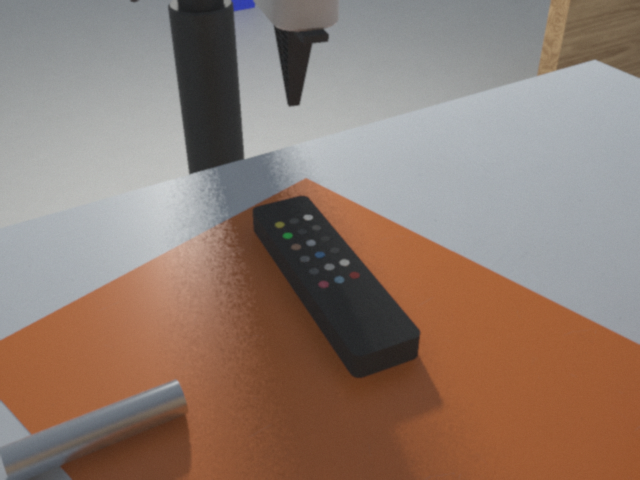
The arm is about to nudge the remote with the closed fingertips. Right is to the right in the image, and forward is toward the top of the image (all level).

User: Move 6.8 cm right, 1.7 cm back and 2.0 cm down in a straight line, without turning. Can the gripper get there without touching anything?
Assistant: Yes.
